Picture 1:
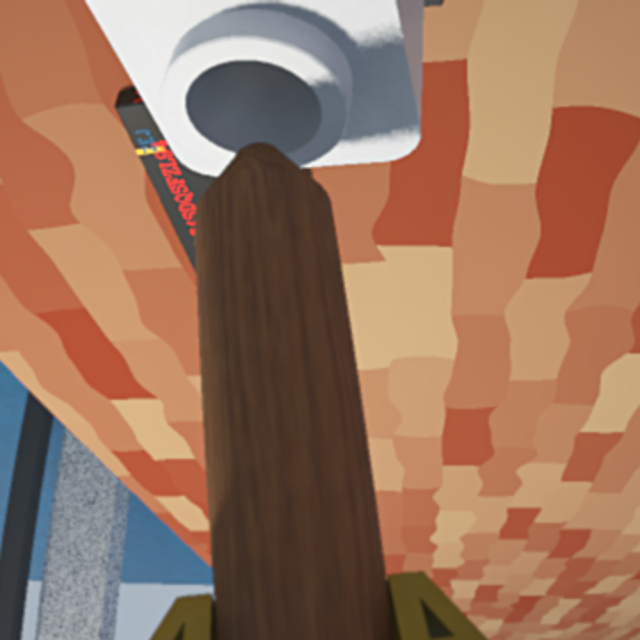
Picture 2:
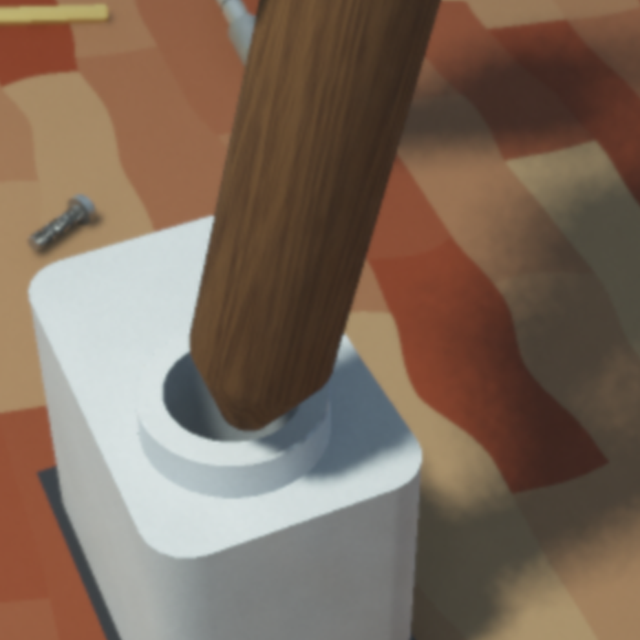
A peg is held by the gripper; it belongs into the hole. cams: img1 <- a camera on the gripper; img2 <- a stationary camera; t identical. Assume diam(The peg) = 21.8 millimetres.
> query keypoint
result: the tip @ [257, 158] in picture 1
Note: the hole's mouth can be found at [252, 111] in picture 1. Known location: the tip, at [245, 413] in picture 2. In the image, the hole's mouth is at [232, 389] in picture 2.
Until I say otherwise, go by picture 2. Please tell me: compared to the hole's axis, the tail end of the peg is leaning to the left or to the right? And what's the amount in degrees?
right, 12.0°

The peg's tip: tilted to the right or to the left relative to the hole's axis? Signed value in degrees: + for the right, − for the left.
-12.0

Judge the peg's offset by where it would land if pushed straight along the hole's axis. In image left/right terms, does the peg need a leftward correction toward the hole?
Yes

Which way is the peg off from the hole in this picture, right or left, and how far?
Right, 2 mm

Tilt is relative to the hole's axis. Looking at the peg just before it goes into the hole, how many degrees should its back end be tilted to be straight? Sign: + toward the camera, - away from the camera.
+2.4°

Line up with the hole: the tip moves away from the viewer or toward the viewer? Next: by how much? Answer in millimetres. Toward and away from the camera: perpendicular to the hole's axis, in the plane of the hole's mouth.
away, 8 mm

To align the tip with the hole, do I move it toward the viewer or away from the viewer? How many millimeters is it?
away, 8 mm
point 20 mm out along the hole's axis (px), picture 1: [232, 200]
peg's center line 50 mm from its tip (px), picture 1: [283, 423]
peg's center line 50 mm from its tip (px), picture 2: [312, 146]
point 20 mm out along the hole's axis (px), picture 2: [227, 295]
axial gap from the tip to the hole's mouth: 3 mm
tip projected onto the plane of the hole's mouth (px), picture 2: [246, 427]
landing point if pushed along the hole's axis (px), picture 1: [260, 145]

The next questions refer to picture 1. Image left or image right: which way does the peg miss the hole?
Image right

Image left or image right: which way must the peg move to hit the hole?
Image left
